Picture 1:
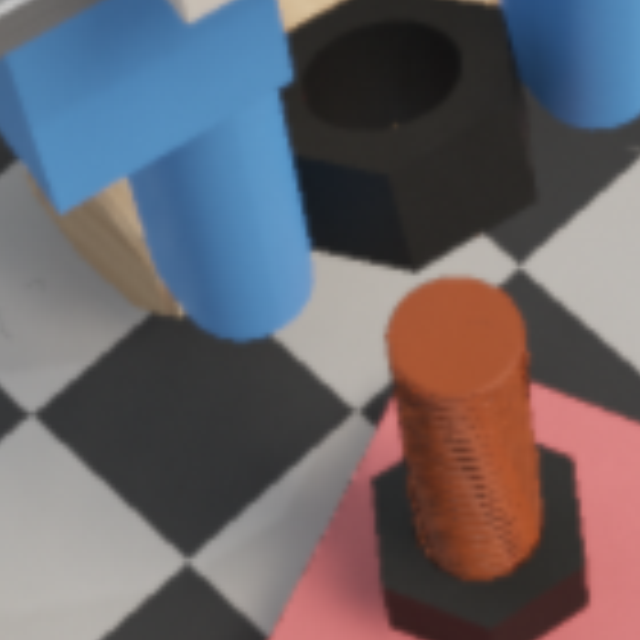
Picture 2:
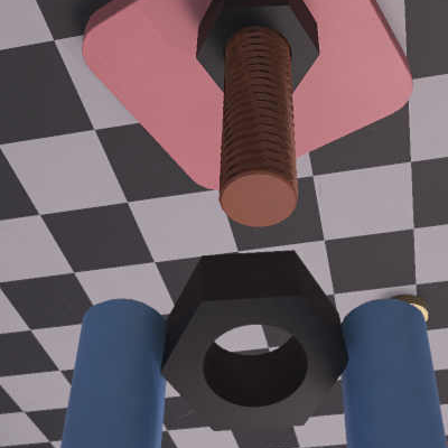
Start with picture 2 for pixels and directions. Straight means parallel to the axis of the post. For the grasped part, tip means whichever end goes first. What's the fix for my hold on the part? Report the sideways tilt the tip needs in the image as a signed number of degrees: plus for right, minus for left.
3°
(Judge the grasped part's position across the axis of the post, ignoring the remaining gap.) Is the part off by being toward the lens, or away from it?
Toward the lens, 3.1 mm.
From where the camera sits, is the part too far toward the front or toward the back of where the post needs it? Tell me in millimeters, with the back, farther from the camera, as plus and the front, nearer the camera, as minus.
-3.1 mm
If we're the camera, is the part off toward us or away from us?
toward us
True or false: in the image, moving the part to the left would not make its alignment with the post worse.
False
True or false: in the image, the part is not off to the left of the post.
False
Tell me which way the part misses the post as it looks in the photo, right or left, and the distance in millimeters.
Left, 1.3 millimeters
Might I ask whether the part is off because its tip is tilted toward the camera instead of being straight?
No
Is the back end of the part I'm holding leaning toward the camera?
Yes.
